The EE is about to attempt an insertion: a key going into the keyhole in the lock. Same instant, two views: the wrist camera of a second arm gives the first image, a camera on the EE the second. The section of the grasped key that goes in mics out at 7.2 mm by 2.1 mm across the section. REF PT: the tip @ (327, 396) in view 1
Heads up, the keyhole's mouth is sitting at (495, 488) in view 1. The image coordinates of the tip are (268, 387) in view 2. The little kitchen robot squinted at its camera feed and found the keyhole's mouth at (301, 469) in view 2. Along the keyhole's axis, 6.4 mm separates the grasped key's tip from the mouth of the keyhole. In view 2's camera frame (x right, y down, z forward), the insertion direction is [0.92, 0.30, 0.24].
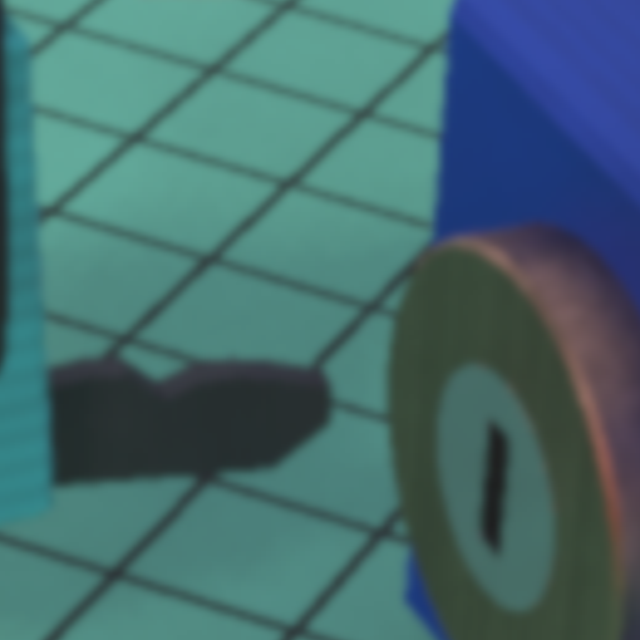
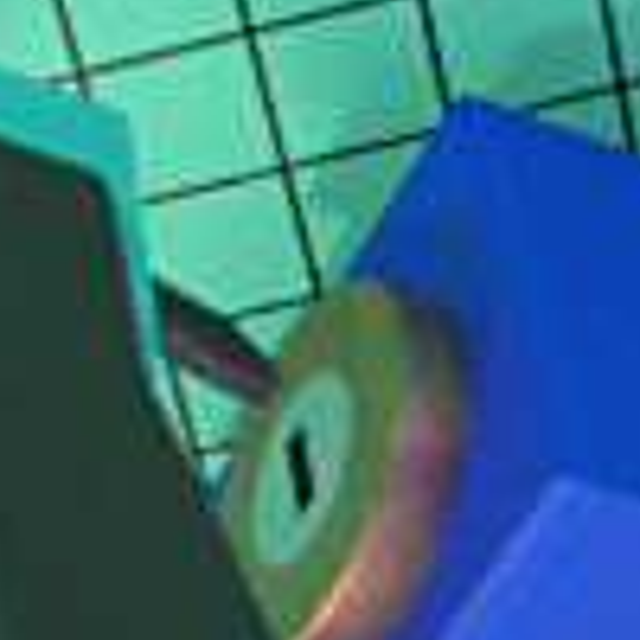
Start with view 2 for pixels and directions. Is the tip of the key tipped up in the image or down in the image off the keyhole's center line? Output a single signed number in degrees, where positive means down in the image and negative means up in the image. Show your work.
Tip at (268, 387)
10 mm back along its center line: (143, 314)
If it were straight, that would be at (124, 340)
The difference has a component of 29.8 px up in the image
At about 16.17 px/mm, that's 29.8 / 16.17 = 1.8 mm
Its back end leans asin(1.8 / 10) = 10° that way, so its tip points down in the image
So: 10

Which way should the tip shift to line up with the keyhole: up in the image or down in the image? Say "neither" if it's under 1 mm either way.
down

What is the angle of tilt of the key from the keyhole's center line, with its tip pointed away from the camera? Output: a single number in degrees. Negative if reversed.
7

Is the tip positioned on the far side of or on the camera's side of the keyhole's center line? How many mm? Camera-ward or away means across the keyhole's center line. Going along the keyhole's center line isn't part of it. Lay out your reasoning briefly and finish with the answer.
View 2: tip at (268, 387), keyhole at (301, 469)
View 1: tip at (327, 396), keyhole at (495, 488)
Let g be the gap along the axis, d the offset away from view 2's camera, and s the offset downward in view 2
s ≈ -4.3 mm
In view 2 it looks 3.4 mm out along the axis: 0.93 g + 0.38 d = 3.4
In view 1 it looks -6.6 mm across the axis (down is positive): 1.0 d + 0.05 s = -6.6
Solving: g = 6.3 mm, d = -6.4 mm
So: 6.4 mm to the camera's side
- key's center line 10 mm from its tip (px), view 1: (135, 410)
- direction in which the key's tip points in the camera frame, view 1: [0.92, -0.08, 0.37]
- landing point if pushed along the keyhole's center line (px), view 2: (358, 416)
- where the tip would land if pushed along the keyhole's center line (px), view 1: (437, 374)
